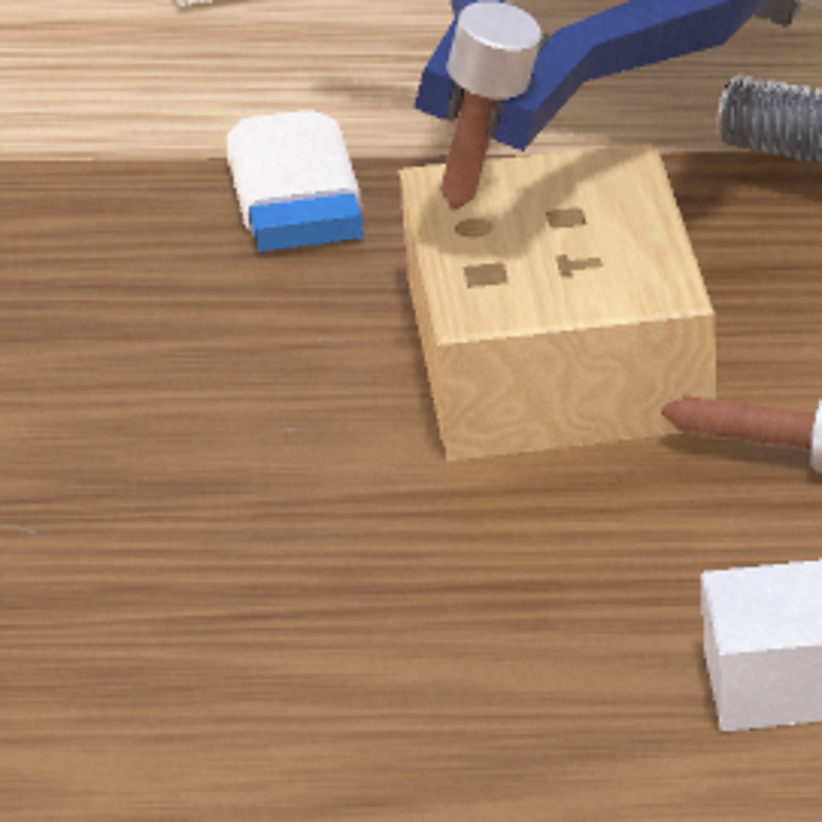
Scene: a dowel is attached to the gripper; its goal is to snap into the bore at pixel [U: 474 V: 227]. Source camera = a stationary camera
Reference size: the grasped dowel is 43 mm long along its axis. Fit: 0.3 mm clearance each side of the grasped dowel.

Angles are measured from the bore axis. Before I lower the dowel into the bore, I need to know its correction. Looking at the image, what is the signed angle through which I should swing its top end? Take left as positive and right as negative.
15.1°
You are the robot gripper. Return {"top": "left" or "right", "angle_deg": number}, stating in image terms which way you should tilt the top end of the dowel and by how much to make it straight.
{"top": "left", "angle_deg": 15.1}
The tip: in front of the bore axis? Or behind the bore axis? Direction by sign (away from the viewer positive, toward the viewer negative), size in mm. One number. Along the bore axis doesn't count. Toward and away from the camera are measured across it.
-9
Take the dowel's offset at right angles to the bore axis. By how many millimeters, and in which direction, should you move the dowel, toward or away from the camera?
9 mm away from the camera
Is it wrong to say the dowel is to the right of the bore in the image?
Yes
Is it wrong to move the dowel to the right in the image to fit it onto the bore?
No
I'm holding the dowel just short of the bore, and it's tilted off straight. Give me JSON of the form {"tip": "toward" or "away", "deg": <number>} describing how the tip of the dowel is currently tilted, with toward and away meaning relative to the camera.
{"tip": "away", "deg": 6.2}
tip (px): (453, 208)
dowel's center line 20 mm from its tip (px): (475, 123)
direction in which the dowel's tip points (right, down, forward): [-0.30, 0.76, 0.58]
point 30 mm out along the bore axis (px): (464, 90)
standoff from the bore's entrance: 10 mm
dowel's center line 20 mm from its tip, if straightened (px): (446, 115)
